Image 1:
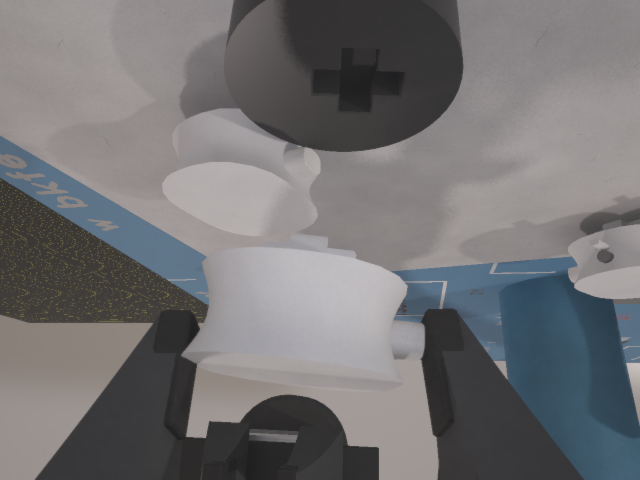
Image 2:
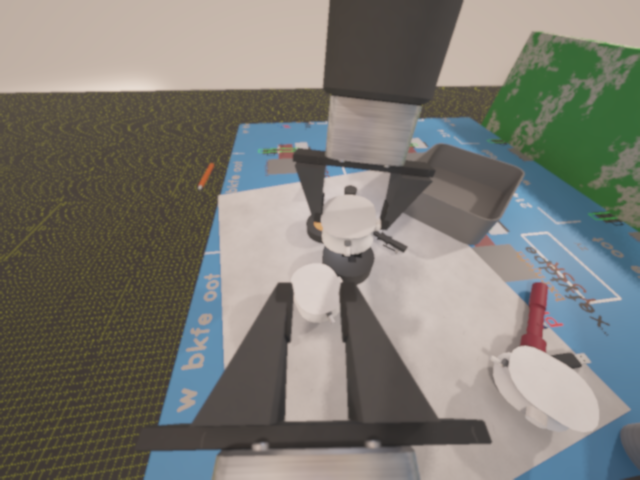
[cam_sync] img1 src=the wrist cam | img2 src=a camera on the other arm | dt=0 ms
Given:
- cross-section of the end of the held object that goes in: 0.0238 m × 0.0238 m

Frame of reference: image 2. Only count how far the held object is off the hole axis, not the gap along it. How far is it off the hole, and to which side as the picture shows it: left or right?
8.3 mm to the left

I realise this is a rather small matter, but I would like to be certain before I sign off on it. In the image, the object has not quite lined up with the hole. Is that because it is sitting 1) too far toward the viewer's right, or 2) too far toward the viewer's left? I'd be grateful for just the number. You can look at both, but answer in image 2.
2

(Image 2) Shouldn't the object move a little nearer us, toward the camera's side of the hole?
No

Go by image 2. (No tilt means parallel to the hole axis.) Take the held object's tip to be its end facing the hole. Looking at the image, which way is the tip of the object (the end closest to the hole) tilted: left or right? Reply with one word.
right

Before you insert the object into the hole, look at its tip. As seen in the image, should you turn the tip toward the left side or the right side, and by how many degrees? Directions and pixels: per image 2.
The left side, 4 degrees

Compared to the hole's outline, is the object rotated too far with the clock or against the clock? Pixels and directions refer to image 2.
with

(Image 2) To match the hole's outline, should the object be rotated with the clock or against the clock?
against
